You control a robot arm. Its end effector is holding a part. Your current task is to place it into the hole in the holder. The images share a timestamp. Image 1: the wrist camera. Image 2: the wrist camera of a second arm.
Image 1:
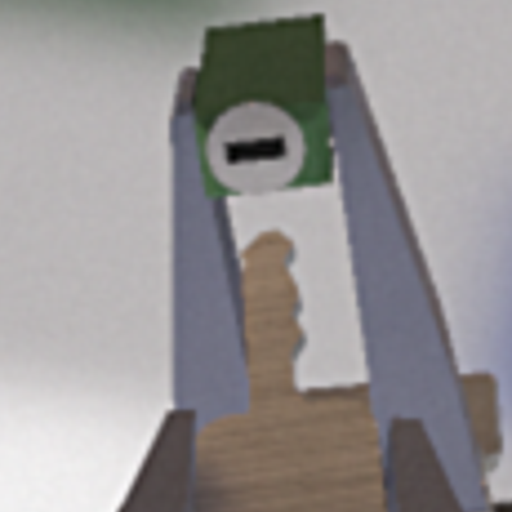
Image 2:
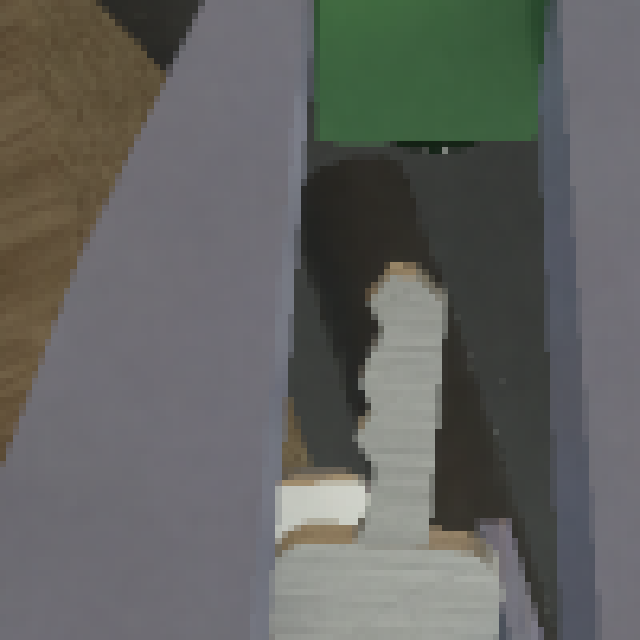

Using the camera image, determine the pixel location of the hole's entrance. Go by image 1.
(255, 150)
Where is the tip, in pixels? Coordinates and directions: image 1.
(271, 236)
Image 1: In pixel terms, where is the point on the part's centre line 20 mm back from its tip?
(279, 350)
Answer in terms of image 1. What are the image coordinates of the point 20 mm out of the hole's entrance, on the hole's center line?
(251, 216)
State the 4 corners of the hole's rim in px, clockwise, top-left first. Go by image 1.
(223, 142), (284, 135), (287, 157), (226, 164)
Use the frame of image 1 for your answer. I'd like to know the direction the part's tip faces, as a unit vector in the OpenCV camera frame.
[-0.03, -0.88, 0.47]
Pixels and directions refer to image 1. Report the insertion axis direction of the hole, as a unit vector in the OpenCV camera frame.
[0.06, -0.69, 0.72]
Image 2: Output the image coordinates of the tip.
(404, 270)
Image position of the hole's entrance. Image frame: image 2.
(432, 100)
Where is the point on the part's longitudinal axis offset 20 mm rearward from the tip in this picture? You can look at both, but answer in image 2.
(393, 447)
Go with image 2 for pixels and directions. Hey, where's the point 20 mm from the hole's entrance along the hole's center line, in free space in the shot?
(423, 252)
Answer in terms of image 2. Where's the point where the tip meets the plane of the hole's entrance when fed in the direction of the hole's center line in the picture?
(410, 133)
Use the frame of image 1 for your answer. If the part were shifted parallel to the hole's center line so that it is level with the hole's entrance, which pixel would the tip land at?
(273, 177)
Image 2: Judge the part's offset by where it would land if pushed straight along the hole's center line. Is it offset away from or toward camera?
Toward
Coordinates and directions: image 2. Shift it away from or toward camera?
Away
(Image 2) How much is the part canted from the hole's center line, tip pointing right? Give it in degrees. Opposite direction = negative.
1
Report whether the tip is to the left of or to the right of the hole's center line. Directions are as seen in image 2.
left
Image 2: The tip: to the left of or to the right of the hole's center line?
left
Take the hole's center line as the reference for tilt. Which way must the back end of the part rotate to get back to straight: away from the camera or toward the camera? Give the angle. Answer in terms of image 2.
Away from the camera, 19°
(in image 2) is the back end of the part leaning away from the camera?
no
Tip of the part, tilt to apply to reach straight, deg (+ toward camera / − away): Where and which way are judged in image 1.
-18°
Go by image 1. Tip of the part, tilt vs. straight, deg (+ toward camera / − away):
18°
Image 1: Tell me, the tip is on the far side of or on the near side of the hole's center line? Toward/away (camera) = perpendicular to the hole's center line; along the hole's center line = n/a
far side
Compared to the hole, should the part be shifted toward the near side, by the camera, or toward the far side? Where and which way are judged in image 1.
Toward the near side, 4.1 mm.
